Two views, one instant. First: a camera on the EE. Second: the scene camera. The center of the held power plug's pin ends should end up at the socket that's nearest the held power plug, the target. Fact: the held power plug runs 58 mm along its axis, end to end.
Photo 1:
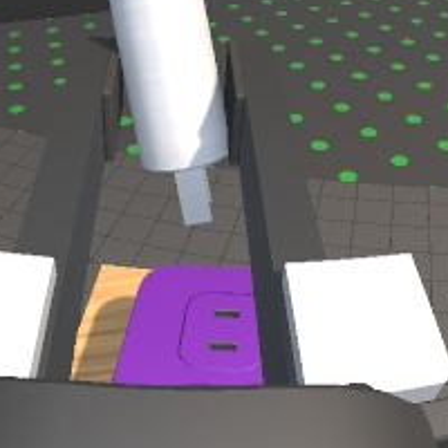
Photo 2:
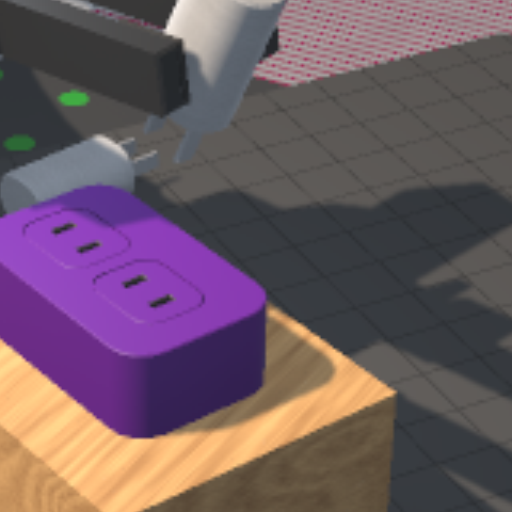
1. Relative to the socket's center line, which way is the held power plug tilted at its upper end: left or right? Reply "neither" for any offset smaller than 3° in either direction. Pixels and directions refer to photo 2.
right

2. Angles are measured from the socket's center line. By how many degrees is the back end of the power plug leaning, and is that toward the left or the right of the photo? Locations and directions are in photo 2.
19°, toward the right.
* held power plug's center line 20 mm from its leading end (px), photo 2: (192, 88)
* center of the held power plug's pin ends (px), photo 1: (199, 213)
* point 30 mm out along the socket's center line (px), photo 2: (148, 199)

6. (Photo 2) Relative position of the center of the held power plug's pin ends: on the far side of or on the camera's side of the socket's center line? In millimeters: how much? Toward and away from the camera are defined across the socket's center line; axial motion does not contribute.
3.5 mm to the far side

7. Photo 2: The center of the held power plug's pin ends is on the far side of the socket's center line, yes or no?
yes
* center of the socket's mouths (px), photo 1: (224, 329)

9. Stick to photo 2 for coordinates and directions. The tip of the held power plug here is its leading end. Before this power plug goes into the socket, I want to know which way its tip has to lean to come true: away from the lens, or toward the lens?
Toward the lens

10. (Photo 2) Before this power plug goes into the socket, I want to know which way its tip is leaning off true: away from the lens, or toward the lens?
Away from the lens
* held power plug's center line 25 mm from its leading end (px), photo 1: (179, 116)
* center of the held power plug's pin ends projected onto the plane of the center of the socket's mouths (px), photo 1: (202, 327)
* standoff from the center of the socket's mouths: 45.1 mm
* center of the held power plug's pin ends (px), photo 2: (167, 145)

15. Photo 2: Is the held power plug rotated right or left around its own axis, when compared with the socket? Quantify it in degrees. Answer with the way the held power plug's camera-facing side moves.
8° right

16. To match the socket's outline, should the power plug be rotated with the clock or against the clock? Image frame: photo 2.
with

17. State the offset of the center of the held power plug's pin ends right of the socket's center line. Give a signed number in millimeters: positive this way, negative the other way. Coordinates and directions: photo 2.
5.1

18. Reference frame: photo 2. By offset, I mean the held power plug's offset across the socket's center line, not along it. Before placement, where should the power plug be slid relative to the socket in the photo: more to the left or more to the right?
It should be slid more to the left.
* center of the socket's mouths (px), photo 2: (148, 291)
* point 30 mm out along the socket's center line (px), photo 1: (224, 258)
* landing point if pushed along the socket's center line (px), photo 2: (166, 284)
